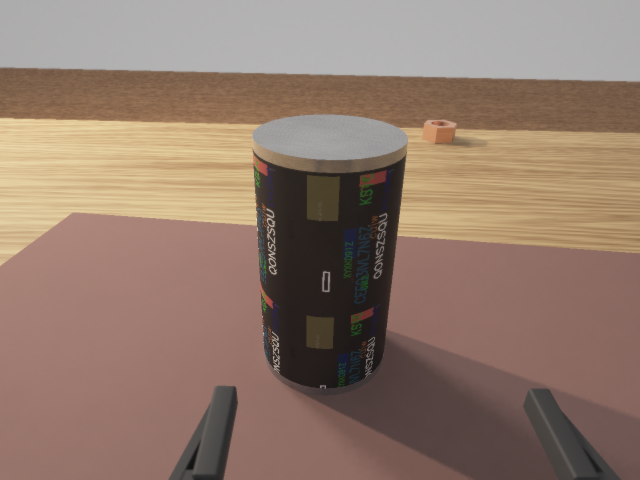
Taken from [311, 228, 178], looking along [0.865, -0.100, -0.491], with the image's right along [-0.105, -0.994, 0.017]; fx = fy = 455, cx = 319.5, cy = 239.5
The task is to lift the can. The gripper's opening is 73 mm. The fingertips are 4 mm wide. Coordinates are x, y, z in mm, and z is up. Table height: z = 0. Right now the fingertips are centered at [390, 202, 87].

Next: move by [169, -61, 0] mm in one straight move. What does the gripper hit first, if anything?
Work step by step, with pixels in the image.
Path of the gripper's tip: [381, 395] to [420, 162]
Height above the table: 87 mm to 87 mm
After 81 mm, a finger hits the can at [315, 236].
Answer: The can
